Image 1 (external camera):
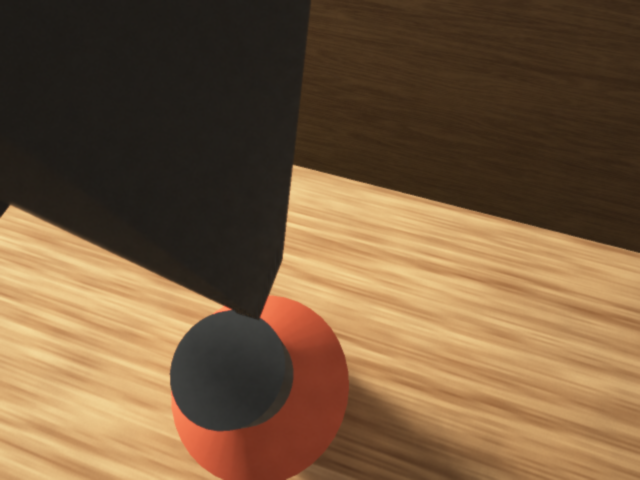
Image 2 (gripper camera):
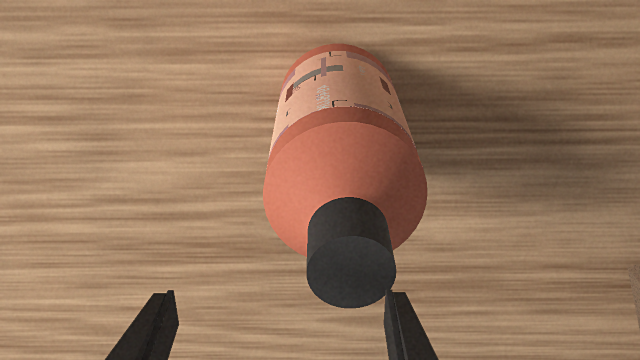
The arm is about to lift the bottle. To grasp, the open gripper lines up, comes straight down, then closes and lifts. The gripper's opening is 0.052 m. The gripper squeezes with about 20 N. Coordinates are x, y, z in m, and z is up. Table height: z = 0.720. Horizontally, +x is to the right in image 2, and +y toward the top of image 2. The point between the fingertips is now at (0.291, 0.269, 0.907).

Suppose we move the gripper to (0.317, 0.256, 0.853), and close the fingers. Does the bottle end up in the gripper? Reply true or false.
true

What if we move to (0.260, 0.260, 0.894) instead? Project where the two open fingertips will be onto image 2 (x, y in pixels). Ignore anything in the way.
(82, 301) and (268, 301)

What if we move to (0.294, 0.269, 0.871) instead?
(213, 227) and (382, 227)

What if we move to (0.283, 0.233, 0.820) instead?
(213, 234) and (338, 233)

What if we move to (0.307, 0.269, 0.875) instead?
(252, 234) and (424, 233)

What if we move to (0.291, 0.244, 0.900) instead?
(193, 359) and (376, 358)

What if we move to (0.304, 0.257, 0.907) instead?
(231, 343) and (431, 342)
